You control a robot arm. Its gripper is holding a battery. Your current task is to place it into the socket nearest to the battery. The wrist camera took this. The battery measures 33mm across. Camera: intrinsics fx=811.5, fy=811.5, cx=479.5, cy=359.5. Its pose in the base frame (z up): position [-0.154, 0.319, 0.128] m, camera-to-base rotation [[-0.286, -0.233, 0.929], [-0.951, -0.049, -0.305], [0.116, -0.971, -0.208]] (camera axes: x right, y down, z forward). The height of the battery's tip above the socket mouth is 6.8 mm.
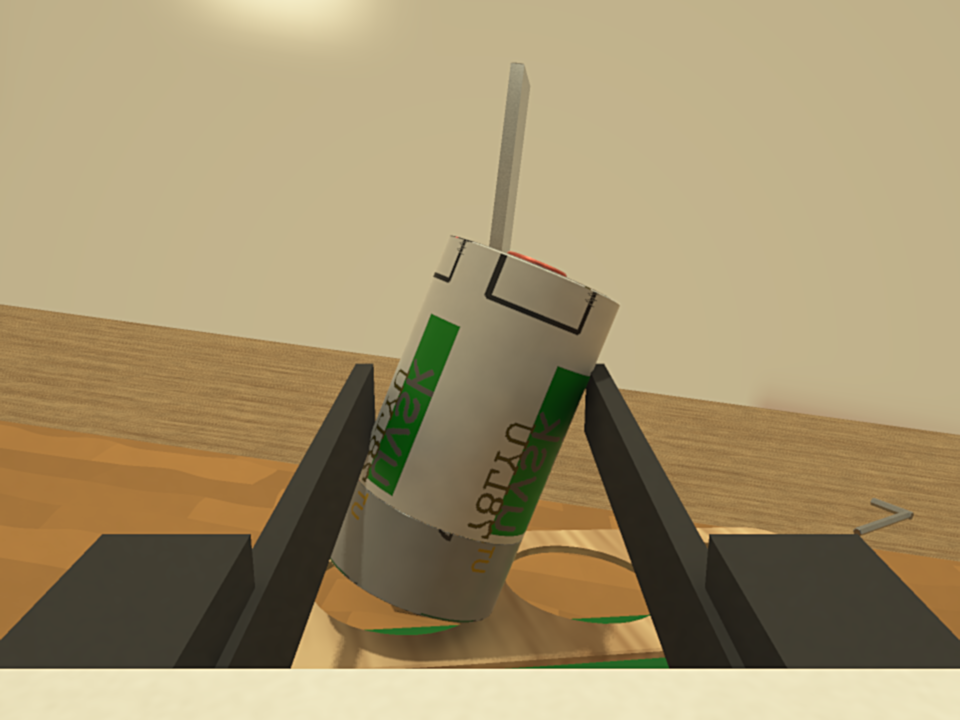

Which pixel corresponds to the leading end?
[410, 576]

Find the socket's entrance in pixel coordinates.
[397, 588]

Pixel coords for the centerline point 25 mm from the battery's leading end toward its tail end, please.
[460, 452]

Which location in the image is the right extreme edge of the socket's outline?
[481, 595]

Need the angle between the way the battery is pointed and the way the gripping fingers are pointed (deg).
100°

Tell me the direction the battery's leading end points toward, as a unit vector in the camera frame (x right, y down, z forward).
[-0.37, 0.92, 0.08]

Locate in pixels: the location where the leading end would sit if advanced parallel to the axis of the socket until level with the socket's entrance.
[406, 609]

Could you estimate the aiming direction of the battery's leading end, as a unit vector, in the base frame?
[-0.04, 0.29, -0.96]

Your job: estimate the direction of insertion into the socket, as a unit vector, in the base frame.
[0.00, 0.00, -1.00]

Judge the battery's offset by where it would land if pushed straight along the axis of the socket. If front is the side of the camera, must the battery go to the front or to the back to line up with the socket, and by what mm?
To the back, 7.9 mm.

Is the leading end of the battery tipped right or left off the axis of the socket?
left

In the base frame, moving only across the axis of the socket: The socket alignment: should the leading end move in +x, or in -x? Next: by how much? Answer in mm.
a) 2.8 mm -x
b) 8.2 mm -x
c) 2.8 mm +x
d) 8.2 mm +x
d

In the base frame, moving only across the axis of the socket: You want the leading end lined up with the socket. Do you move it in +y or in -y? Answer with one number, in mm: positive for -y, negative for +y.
-0.2

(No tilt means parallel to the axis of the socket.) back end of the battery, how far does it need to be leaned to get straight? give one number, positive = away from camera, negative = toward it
-6°

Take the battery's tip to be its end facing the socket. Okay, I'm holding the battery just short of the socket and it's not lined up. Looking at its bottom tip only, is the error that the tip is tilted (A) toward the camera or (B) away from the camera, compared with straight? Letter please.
A
